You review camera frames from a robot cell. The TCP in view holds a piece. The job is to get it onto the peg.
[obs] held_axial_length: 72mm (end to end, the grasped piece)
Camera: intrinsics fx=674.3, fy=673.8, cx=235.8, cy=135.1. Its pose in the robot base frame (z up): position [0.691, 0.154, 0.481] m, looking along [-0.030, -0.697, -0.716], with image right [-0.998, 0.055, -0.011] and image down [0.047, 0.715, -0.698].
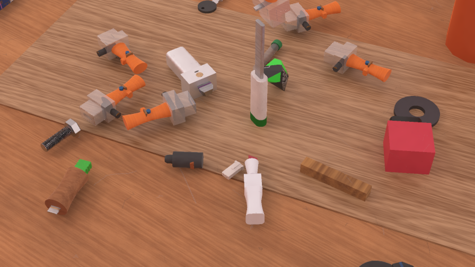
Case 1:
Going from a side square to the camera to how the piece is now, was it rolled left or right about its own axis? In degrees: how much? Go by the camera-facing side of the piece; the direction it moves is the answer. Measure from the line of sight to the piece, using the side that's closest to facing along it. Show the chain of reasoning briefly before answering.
Across its lower end, its midline runs from (266, 21) to (279, 14)
Square to the camera, that would run from (264, 18) to (280, 16)
So it's rolled about 29° right
Answer: Right, 29°
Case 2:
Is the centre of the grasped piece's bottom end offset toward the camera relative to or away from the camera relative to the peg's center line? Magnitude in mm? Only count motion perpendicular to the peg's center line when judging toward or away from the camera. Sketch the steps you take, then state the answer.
Lower end at (272, 17), peg at (260, 22)
Gap along the axis ≈ 2.2 mm
Pushed straight on, it lands at (272, 19)
Its miss has a component of 3.2 px away from the camera
Scale that way ≈ 0.67 px/mm
Offset = 3.2 / 0.67 = 4.8 mm
Answer: Away, 4.8 mm
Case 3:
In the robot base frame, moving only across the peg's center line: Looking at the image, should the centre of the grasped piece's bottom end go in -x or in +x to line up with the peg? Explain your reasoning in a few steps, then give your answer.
Move right ≈ -11.0 mm, along [-0.99, 0.10, 0.00]
Move away from the camera ≈ -4.7 mm, along [-0.10, -0.99, 0.00]
x: -11.0 × -0.99 + -4.7 × -0.1 = 11.4 mm
Answer: +x
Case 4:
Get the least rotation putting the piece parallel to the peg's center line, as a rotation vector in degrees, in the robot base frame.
[9, -7, 0]
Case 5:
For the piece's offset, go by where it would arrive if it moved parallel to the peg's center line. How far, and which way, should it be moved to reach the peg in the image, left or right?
11.0 mm left
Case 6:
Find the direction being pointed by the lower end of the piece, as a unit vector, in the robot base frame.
[-0.13, -0.15, -0.98]
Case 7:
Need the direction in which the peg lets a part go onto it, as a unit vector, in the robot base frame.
[0.00, 0.00, -1.00]
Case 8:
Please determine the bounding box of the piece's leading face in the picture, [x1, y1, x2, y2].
[259, 7, 286, 28]
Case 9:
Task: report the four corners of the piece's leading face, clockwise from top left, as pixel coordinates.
(259, 14), (272, 7), (286, 21), (272, 28)
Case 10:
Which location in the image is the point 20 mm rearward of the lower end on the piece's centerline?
(270, 1)
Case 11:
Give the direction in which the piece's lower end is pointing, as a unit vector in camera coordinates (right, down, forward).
[0.13, 0.57, 0.81]
